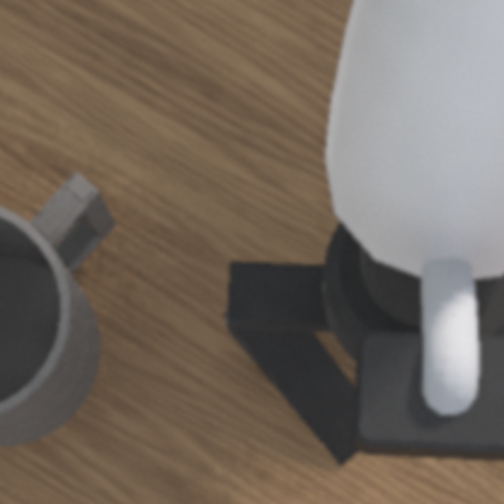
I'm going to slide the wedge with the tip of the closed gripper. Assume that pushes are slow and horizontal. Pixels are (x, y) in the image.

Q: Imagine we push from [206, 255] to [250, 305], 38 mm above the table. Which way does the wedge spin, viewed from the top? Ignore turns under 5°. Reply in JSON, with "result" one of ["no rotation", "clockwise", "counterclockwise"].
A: {"result": "no rotation"}
